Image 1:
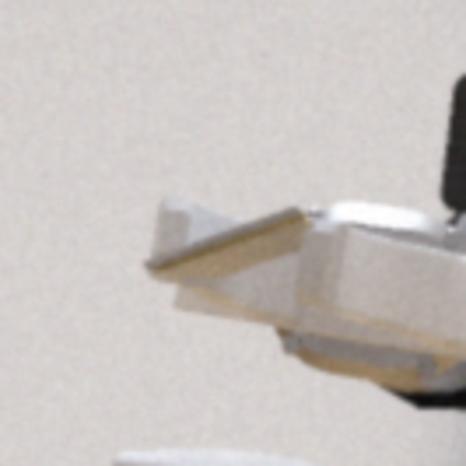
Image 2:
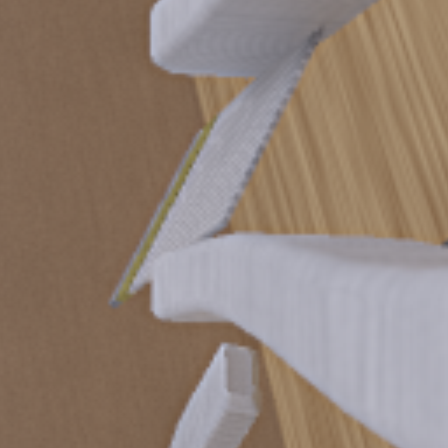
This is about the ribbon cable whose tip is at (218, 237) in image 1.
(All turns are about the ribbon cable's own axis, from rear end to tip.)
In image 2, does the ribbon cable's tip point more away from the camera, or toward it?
away
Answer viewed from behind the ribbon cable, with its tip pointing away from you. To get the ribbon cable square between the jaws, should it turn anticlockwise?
yes
